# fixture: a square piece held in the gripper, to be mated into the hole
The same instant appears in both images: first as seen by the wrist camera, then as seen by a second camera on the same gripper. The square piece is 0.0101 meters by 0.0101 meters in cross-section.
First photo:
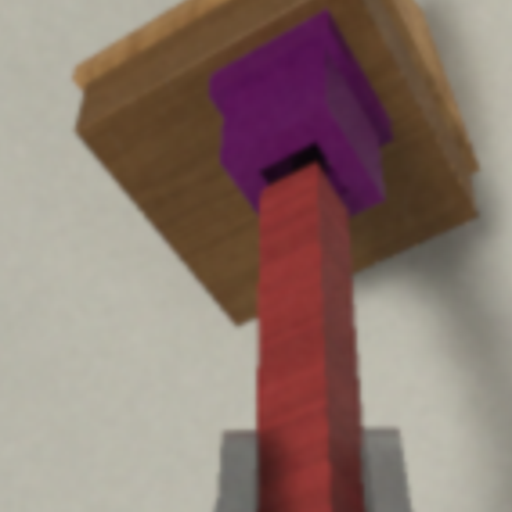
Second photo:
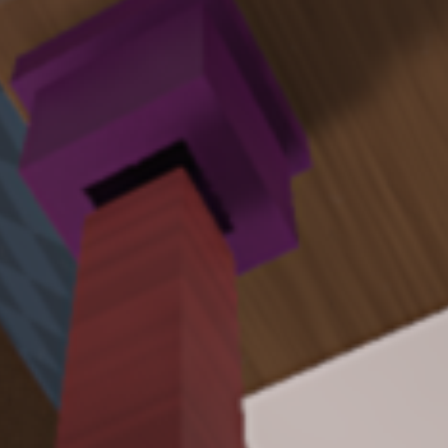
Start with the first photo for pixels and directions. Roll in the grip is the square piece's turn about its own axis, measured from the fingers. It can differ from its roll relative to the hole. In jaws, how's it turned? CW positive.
-30°

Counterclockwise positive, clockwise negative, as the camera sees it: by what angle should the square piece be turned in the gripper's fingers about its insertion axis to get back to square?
-30°

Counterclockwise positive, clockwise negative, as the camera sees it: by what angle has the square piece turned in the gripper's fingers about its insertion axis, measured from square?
30°
